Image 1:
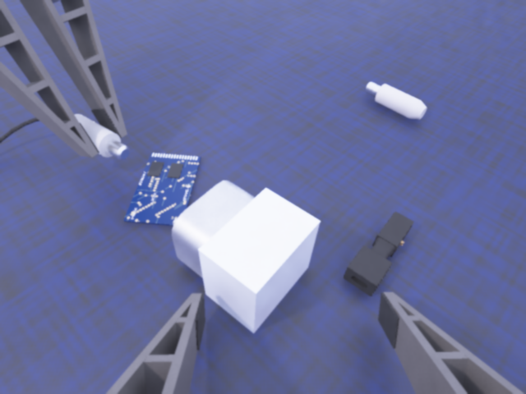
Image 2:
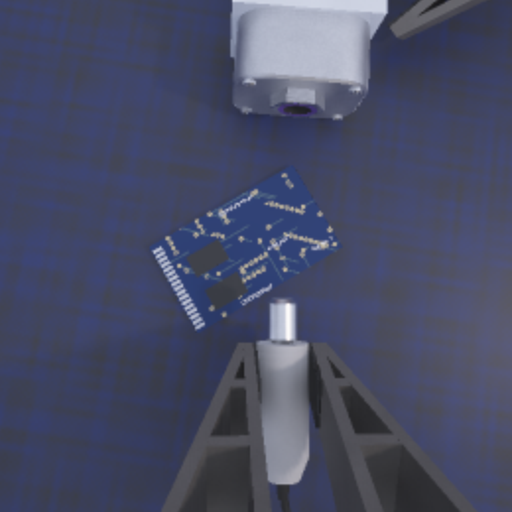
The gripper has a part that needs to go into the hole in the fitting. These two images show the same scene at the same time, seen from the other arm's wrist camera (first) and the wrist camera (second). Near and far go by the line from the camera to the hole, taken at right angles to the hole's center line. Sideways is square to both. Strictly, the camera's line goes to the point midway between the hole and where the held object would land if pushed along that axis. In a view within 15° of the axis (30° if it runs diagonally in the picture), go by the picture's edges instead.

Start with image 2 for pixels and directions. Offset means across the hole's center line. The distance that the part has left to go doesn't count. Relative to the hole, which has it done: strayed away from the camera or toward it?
toward
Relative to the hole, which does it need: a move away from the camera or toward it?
away
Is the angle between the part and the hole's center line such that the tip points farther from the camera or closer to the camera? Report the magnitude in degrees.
closer, 2°
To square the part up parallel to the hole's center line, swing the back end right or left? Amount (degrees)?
left, 3°
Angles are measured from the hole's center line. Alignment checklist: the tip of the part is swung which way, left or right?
left
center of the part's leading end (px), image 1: (124, 153)
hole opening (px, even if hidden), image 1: (197, 211)
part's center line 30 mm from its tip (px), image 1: (93, 135)
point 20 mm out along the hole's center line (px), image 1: (172, 193)
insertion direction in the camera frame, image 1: [0.78, 0.49, -0.38]
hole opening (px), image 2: (297, 110)
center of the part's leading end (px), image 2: (282, 298)
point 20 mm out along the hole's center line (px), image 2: (294, 166)
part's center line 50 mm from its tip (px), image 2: (282, 460)
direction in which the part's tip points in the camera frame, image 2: [0.01, -0.99, 0.13]
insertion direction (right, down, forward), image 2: [0.07, -0.99, 0.16]
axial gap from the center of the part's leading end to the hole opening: 64.8 mm
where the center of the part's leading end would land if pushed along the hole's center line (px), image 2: (292, 106)
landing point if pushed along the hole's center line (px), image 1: (199, 205)
